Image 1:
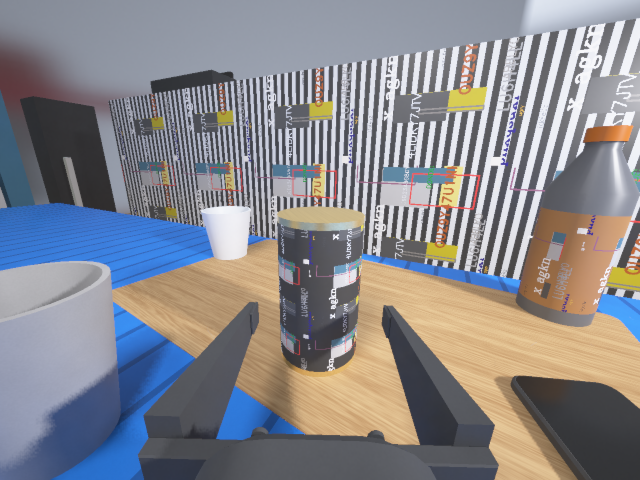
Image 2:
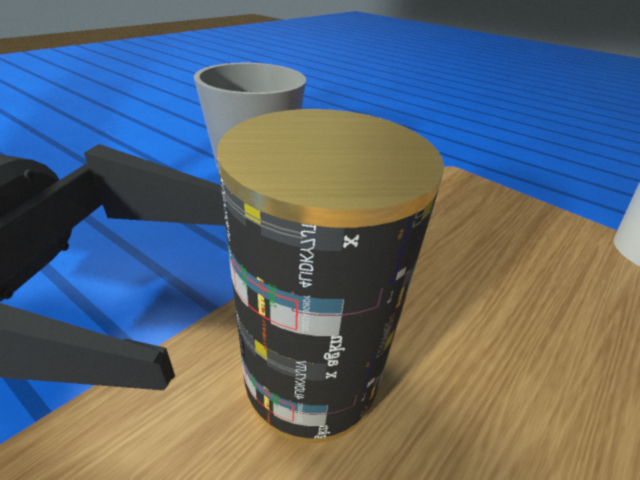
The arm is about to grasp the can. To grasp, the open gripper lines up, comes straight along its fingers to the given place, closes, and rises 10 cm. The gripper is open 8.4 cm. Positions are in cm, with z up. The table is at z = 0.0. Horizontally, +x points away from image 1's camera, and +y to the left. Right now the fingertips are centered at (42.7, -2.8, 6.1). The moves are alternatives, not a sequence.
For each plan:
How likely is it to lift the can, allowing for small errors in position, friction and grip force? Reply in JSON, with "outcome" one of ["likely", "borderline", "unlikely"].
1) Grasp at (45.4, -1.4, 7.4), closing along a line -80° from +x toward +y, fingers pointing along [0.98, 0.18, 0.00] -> {"outcome": "unlikely"}
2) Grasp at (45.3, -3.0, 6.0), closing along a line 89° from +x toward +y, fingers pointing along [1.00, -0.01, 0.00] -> {"outcome": "borderline"}
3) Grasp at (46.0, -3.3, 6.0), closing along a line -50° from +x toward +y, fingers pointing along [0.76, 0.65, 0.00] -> {"outcome": "likely"}
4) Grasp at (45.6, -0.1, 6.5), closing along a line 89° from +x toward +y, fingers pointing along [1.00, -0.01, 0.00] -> {"outcome": "unlikely"}
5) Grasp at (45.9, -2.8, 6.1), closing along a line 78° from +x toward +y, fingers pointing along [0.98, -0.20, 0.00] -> {"outcome": "likely"}
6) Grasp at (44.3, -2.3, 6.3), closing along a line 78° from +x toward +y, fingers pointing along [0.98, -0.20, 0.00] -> {"outcome": "unlikely"}
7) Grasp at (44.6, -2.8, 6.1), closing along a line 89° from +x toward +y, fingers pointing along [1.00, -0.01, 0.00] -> {"outcome": "unlikely"}
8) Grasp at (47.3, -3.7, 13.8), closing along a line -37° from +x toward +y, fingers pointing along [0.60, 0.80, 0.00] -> {"outcome": "unlikely"}
